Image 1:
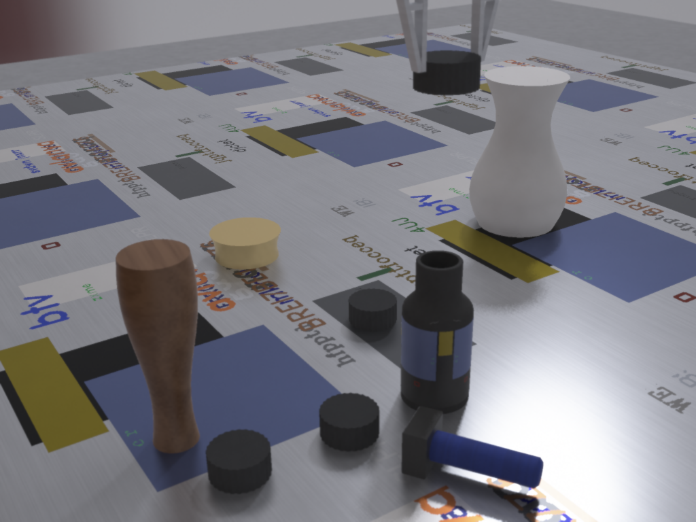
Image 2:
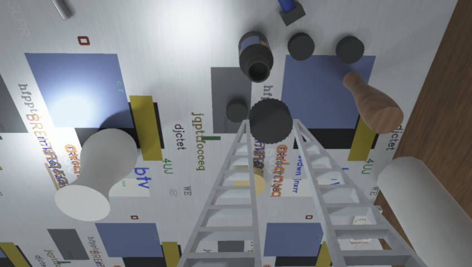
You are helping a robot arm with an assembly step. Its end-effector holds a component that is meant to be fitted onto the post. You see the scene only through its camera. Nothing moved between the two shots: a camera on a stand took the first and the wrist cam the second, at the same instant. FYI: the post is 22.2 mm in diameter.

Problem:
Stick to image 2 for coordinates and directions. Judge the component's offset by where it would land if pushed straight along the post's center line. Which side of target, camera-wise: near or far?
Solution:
Near.

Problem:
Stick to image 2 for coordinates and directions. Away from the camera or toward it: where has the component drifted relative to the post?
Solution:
Toward it
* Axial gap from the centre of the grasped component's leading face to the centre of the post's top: 81.7 mm
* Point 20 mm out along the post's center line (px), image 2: (260, 80)
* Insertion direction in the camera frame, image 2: [-0.01, -0.56, 0.83]
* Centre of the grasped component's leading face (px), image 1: (446, 87)
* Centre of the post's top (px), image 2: (258, 72)
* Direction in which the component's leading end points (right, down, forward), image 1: [0.02, 0.91, 0.42]
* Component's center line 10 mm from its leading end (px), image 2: (270, 124)
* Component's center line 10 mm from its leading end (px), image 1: (446, 63)
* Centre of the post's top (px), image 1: (439, 259)
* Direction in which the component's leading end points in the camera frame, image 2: [-0.01, -0.58, 0.81]
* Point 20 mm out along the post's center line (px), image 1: (441, 220)
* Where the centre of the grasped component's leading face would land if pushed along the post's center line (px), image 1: (439, 261)
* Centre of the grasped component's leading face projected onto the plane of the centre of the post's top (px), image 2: (259, 70)
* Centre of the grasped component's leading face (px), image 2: (269, 116)

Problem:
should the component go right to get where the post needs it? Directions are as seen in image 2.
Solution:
no

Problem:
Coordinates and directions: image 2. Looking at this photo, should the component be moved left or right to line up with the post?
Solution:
It should be moved left.
